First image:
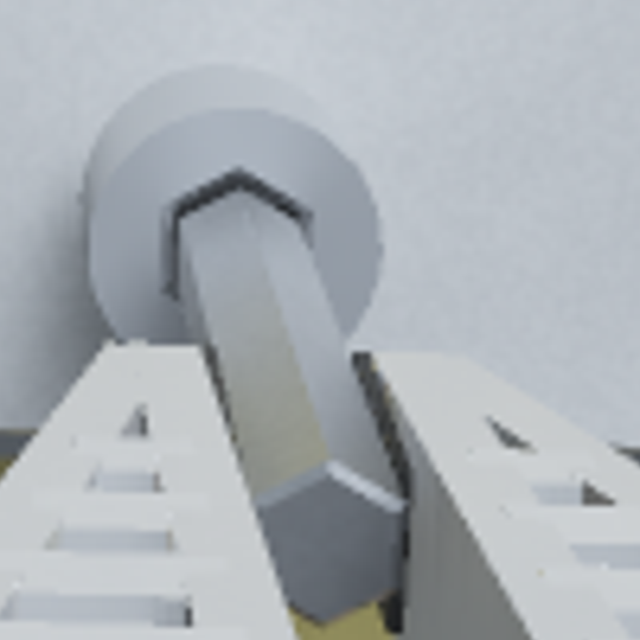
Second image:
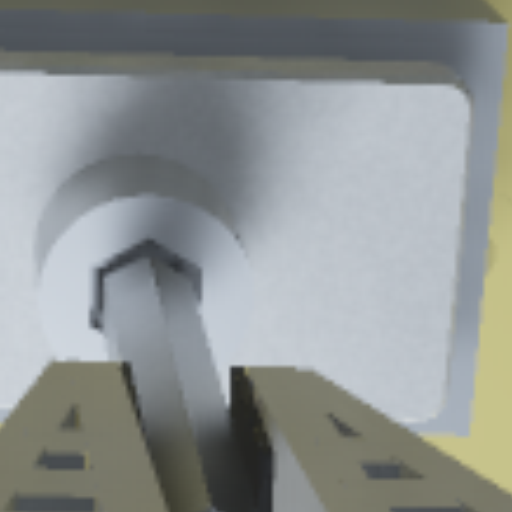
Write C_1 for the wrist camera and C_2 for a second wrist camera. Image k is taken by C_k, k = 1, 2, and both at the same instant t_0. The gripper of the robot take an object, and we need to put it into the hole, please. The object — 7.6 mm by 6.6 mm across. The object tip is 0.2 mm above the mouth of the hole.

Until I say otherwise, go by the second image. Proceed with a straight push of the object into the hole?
Yes. It's lined up and straight, so guide it straight in.
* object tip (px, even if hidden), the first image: (236,251)
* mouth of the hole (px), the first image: (235,250)
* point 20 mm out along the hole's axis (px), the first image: (272,373)
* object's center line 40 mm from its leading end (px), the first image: (323,537)
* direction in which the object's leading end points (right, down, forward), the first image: [0.02, -0.16, 0.99]
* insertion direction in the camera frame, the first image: [0.02, -0.16, 0.99]
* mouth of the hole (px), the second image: (146,297)
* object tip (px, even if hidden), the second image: (145,298)
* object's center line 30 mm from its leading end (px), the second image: (187,480)
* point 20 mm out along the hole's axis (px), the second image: (172,410)
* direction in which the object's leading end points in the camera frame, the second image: [0.02, -0.24, 0.97]
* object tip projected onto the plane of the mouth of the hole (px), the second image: (145,297)
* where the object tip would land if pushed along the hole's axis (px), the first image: (236,250)
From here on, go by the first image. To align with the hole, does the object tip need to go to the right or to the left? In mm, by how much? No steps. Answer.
left, 0.1 mm
